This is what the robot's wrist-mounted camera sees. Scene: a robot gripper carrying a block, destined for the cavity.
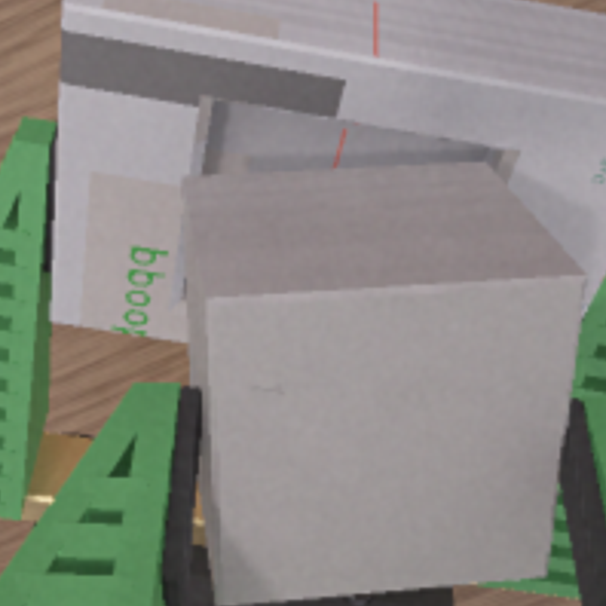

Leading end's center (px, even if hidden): (331,304)
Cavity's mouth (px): (329,238)
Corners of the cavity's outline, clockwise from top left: (211,107), (505,157), (427,347), (179,308)
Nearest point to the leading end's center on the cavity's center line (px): (326,320)
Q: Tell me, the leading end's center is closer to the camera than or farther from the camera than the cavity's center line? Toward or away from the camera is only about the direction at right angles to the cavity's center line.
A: Closer
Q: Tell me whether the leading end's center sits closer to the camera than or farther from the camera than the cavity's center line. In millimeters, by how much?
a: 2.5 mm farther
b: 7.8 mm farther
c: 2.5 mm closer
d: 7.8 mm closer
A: c
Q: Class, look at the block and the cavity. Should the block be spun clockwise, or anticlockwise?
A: clockwise
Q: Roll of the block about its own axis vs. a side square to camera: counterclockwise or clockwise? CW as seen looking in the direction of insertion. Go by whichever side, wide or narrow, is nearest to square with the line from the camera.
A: Clockwise
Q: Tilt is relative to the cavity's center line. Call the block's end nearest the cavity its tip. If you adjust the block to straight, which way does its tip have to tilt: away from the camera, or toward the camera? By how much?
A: Toward the camera, 21 degrees
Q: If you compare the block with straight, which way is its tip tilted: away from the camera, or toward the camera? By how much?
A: Away from the camera, 21 degrees
